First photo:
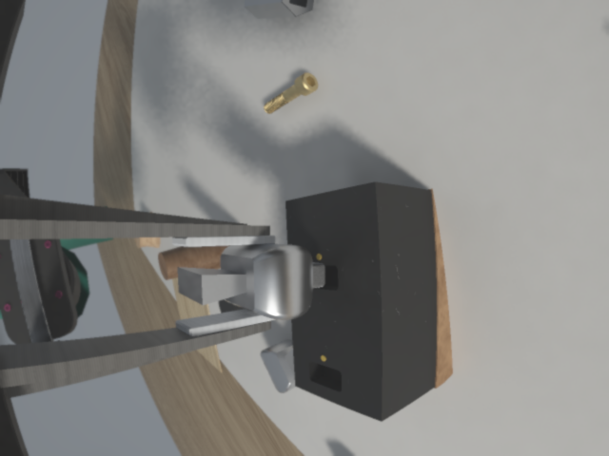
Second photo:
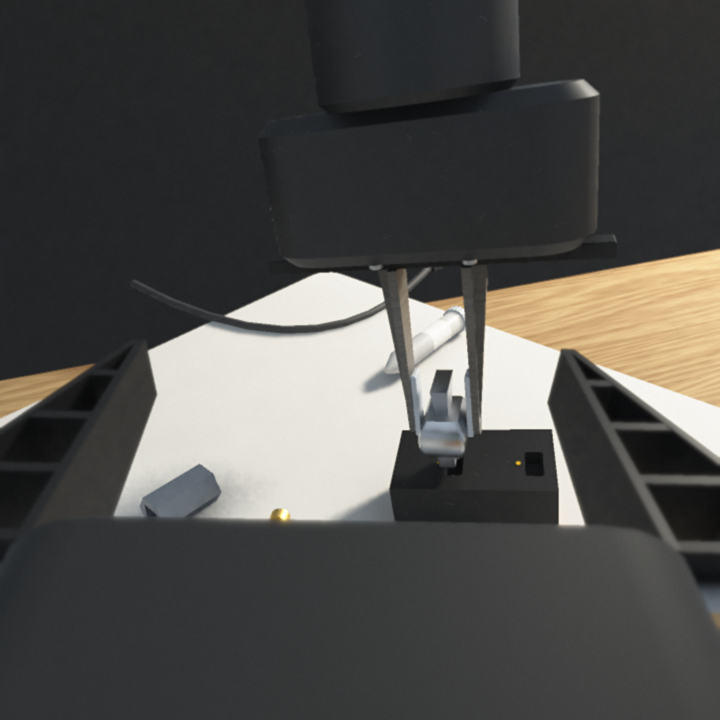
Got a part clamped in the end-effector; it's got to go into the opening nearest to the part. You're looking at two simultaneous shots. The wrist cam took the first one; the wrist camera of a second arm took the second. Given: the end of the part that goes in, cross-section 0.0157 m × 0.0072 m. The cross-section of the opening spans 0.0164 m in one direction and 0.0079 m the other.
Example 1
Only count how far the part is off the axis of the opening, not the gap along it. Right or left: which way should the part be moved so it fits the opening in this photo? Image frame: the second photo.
right

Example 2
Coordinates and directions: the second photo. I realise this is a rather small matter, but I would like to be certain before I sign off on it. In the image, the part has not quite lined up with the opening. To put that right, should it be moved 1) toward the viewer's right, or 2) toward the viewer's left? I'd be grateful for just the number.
1

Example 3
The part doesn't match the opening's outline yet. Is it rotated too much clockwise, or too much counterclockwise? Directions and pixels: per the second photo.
It's rotated too much clockwise.

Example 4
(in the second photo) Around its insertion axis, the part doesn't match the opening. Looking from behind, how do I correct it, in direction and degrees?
Counter-clockwise by 4°

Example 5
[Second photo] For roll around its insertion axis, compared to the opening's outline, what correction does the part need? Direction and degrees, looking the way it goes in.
Counterclockwise 4°
